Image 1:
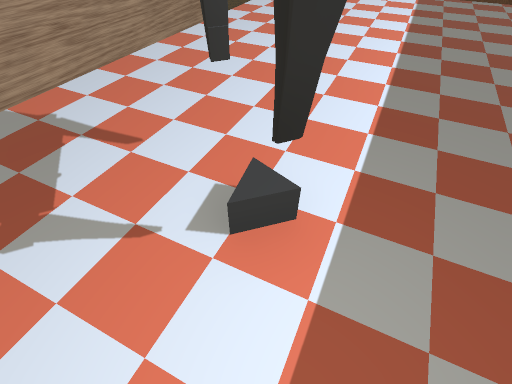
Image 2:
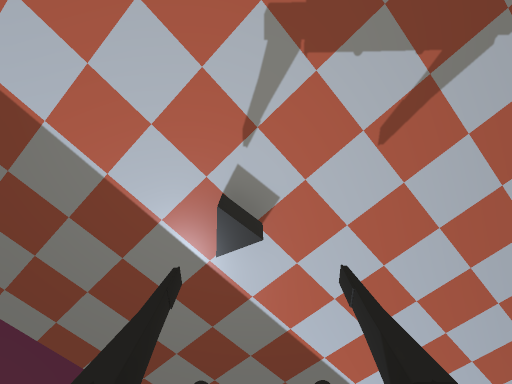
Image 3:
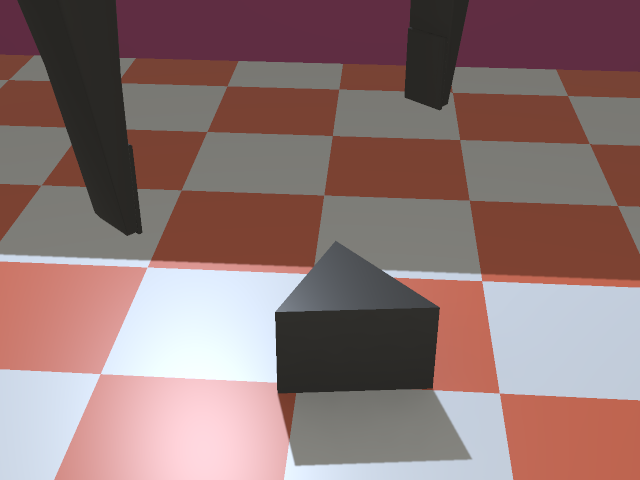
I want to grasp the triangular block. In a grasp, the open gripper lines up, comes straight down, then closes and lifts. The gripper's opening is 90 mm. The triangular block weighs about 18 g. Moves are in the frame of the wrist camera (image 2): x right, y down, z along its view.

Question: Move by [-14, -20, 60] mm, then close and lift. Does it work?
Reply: Yes.

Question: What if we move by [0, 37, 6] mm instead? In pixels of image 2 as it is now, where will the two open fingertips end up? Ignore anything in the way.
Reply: [184, 334] and [336, 333]

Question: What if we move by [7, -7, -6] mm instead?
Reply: [190, 265] and [356, 264]

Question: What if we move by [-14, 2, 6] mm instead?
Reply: [160, 275] and [311, 273]

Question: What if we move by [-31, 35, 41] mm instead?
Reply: [156, 303] and [278, 302]
